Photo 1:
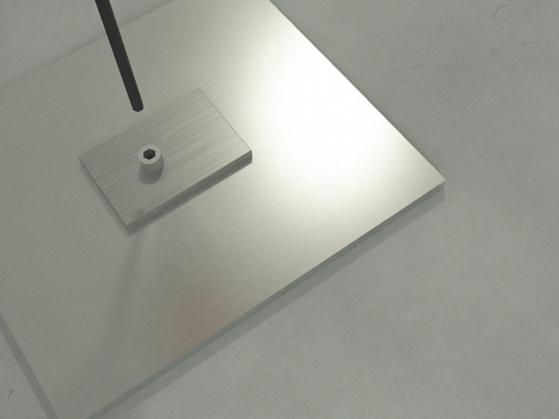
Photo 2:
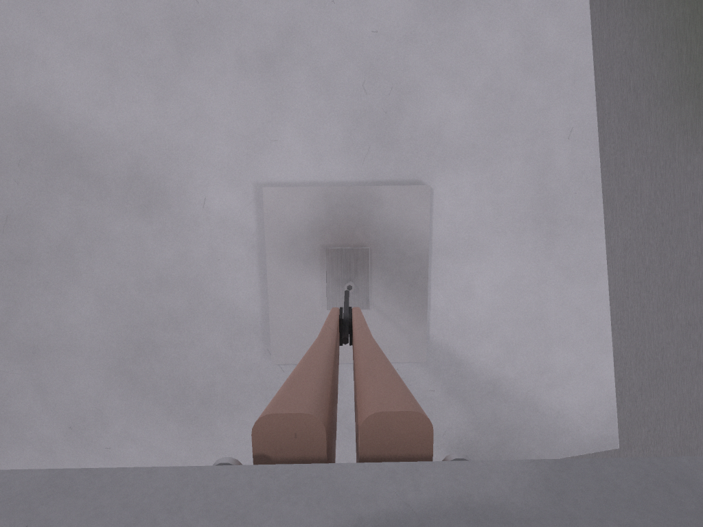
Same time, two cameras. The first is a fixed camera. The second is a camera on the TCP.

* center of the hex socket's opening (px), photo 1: (149, 154)
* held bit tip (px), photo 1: (138, 107)
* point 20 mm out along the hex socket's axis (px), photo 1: (133, 109)
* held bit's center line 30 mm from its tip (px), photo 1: (110, 23)
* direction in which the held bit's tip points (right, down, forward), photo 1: [0.05, 0.51, 0.86]
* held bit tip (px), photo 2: (347, 292)
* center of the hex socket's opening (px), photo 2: (349, 287)
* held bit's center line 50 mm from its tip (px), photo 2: (346, 319)
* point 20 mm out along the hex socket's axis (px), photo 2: (349, 295)
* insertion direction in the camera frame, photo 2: [-0.01, -0.17, 0.99]
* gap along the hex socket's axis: 18 mm
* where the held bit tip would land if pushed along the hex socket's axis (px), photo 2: (347, 285)
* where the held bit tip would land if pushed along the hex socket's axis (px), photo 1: (151, 147)

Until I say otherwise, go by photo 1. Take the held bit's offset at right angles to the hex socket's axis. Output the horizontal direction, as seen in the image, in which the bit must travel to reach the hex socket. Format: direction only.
left

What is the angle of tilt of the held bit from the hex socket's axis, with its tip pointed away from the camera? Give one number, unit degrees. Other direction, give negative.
0

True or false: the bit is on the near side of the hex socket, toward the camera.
False
